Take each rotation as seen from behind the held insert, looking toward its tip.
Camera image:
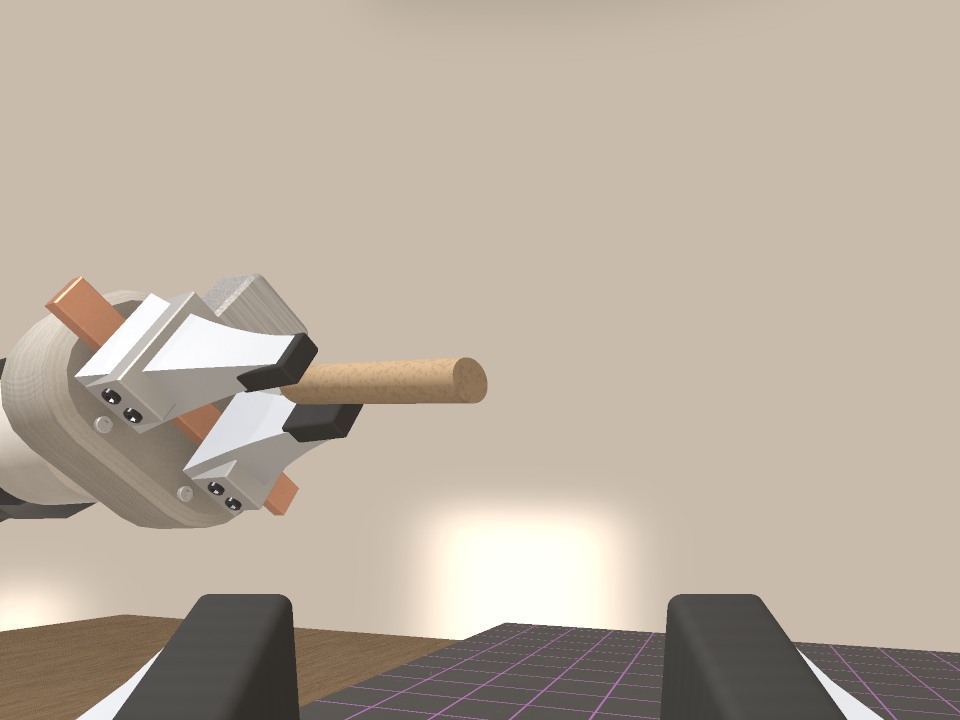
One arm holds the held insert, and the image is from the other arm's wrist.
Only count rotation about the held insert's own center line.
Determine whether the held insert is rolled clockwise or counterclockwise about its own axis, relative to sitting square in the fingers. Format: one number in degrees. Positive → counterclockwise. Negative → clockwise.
-28
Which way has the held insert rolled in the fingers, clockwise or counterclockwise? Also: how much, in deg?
clockwise, 28 degrees
